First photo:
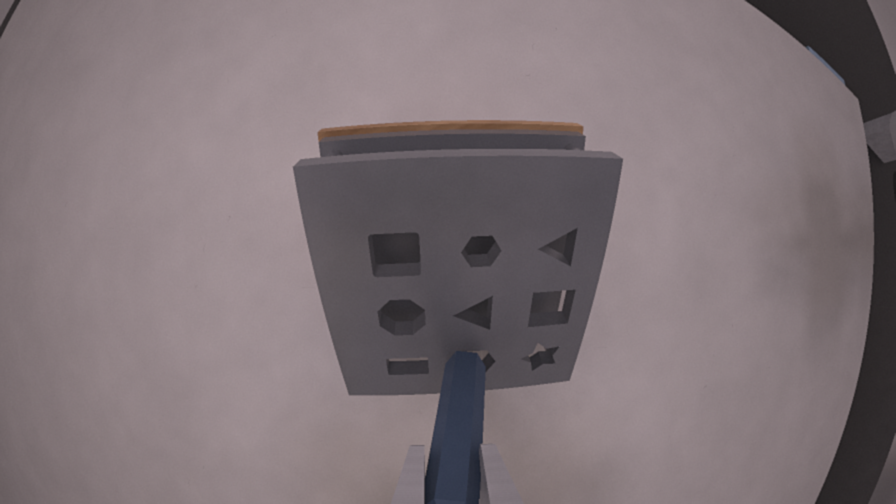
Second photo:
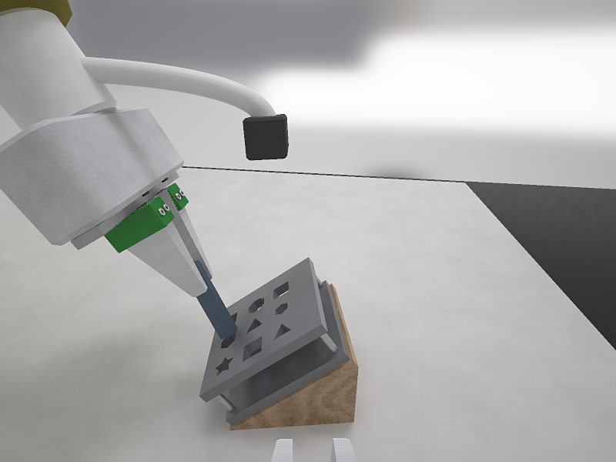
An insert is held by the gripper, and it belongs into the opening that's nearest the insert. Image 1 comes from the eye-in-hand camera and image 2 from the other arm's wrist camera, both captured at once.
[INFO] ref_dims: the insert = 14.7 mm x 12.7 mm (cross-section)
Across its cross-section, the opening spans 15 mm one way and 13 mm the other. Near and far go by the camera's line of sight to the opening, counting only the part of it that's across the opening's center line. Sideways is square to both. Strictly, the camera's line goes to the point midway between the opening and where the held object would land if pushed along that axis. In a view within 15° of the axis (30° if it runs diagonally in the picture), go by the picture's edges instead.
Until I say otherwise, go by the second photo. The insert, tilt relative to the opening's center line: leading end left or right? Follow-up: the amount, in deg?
Left, 12°
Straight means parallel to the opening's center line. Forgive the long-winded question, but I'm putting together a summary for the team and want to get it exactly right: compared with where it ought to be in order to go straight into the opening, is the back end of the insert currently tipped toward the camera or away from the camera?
Away
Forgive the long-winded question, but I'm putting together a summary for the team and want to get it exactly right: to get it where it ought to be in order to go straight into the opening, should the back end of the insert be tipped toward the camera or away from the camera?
Toward
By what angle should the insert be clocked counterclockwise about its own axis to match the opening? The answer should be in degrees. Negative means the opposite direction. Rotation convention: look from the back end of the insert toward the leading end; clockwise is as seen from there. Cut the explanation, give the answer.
3
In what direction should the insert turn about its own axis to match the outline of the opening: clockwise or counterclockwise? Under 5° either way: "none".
none
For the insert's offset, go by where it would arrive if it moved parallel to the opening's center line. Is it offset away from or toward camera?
Away
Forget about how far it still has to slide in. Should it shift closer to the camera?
Yes
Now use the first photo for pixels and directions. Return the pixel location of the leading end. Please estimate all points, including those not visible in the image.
[465, 363]
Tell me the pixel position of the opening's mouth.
[475, 362]
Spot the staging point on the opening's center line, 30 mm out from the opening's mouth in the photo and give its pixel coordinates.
[487, 430]
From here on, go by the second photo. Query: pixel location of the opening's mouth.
[228, 341]
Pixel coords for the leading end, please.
[229, 334]
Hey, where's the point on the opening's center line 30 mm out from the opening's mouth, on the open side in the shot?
[202, 313]
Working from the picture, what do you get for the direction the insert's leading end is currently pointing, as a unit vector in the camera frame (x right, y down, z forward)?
[0.42, 0.88, 0.22]
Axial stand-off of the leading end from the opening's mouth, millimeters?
2 mm
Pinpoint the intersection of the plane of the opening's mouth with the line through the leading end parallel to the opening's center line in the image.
[231, 336]
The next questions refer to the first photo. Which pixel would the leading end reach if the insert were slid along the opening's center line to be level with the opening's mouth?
[465, 359]
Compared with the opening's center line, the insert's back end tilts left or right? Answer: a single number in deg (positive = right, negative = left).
-9
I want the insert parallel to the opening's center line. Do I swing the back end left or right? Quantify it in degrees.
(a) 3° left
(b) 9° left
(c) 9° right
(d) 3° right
c
